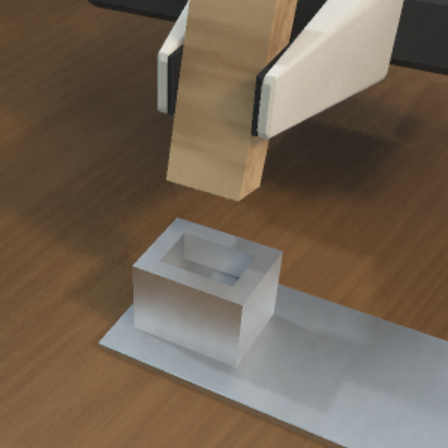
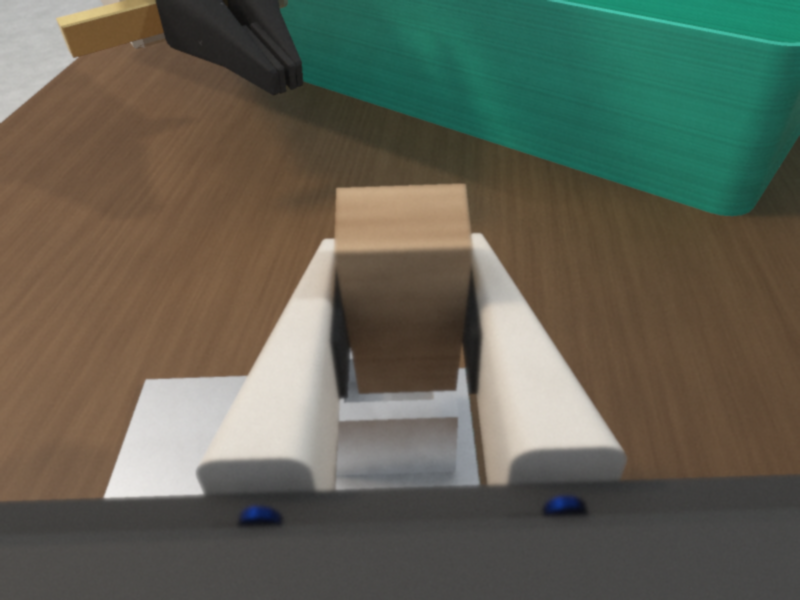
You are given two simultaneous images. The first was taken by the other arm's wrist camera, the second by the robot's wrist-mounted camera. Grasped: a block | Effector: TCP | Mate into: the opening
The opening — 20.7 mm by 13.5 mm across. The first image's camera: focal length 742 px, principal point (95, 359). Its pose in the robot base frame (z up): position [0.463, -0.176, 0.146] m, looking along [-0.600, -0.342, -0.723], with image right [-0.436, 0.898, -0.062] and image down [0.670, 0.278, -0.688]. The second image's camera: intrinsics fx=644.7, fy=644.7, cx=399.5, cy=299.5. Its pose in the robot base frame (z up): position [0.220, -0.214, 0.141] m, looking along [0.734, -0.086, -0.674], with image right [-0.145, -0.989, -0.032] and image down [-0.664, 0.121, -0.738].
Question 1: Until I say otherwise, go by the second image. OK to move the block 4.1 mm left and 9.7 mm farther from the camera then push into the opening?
No. Tilt the block's rear end 14.1° farther from the camera, pivoting on its lower end. Then make that move, and guide it straight in.
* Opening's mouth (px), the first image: (207, 258)
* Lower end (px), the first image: (212, 184)
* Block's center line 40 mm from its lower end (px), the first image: (241, 10)
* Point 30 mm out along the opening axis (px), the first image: (213, 154)
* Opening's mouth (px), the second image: (388, 378)
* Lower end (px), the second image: (406, 365)
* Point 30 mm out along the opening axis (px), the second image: (382, 282)
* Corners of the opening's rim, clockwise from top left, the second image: (346, 358), (430, 355), (434, 399), (343, 402)
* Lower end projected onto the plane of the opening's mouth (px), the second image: (408, 410)
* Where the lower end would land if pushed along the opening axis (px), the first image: (209, 233)
